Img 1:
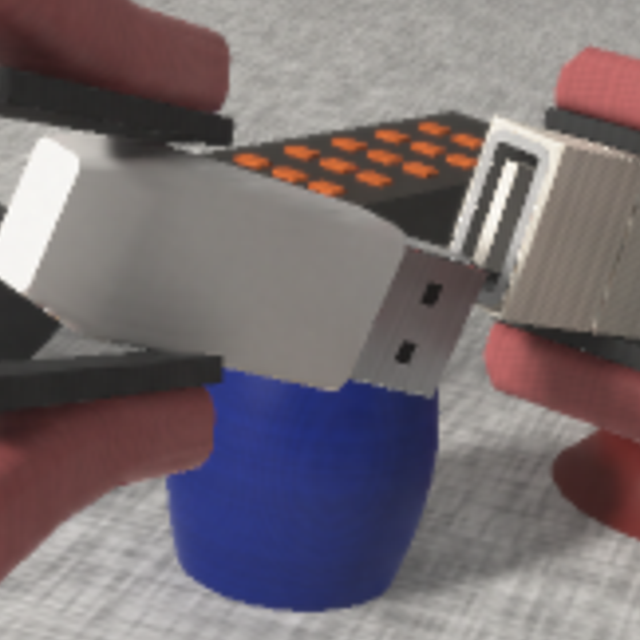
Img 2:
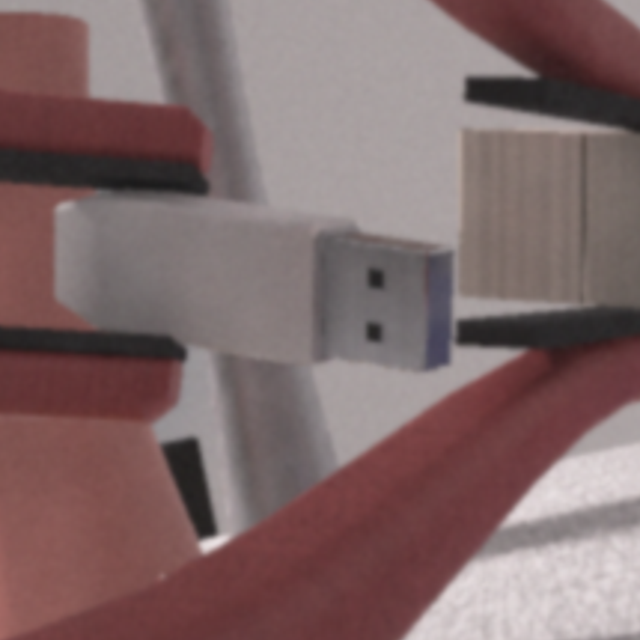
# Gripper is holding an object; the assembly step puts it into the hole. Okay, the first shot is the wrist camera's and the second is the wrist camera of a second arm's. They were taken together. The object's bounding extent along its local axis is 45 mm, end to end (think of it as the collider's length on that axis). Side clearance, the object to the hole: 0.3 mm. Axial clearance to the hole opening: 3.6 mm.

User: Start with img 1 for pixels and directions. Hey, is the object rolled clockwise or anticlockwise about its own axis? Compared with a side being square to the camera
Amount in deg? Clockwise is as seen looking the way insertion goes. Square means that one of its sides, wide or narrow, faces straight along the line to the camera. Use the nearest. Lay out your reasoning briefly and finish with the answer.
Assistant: Across its tip, its midline runs from (416, 388) to (473, 260)
Square to the camera, that would run from (426, 393) to (463, 256)
So it's rolled about 12° clockwise
Answer: clockwise, 12°
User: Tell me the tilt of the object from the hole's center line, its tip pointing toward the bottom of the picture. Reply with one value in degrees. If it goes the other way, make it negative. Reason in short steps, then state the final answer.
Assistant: Tip at (445, 324)
30 mm back along its center line: (186, 255)
If it were straight, that would be at (188, 290)
The difference has a component of 34.6 px toward the top of the picture
At about 13.46 px/mm, that's 34.6 / 13.46 = 2.6 mm
Its back end leans asin(2.6 / 30) = 5° that way, so its tip points toward the bottom of the picture
Answer: 5
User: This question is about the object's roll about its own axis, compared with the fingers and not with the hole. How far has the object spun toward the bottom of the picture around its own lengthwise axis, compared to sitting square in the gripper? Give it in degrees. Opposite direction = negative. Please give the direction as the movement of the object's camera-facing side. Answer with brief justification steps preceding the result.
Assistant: Across its tip, its midline runs from (416, 388) to (473, 260)
Square in the fingers, that would run from (434, 394) to (455, 255)
So it's rolled about 20° toward the bottom of the picture
Answer: 20
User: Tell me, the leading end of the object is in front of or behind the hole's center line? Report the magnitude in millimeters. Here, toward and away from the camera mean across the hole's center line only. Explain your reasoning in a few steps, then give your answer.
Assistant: Img 1: tip at (445, 324), hole at (496, 217)
Img 2: tip at (440, 310), hole at (481, 210)
Let g be the gap along the axis, d the offset away from img 1's camera, and s the offset downward in img 1
s ≈ 9.8 mm
In img 1 it looks 2.5 mm out along the axis: 0.63 g + 0.78 d - 0.03 s = 2.5
In img 2 it looks 3.3 mm out along the axis: 0.85 g - 0.52 d + 0.07 s = 3.3
Solving: g = 3.5 mm, d = 0.7 mm
Answer: behind, 0.7 mm
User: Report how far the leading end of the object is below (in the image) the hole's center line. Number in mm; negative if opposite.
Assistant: 9.8
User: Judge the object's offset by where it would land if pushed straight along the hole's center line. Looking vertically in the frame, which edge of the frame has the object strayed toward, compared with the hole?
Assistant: The bottom edge
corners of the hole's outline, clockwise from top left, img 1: (498, 139), (541, 157), (493, 294), (452, 275)
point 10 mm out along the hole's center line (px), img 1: (421, 202)
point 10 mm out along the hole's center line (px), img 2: (390, 206)
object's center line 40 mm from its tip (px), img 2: (110, 256)
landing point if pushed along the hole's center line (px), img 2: (473, 312)
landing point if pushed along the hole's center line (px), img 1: (471, 328)
